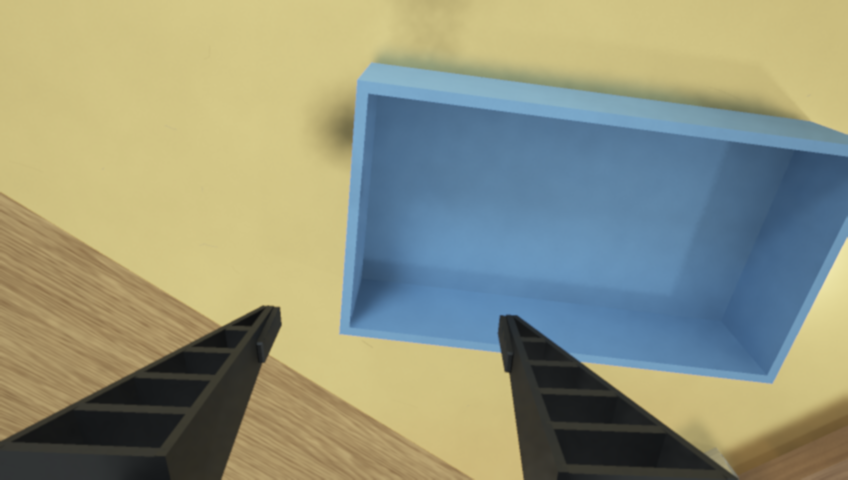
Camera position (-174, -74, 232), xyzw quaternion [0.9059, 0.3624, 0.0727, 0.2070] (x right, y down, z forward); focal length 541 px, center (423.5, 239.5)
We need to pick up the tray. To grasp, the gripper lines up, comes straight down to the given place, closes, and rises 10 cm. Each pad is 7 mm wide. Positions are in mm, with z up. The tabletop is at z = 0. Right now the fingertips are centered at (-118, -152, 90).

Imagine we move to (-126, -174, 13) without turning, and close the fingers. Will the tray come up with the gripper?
Yes.
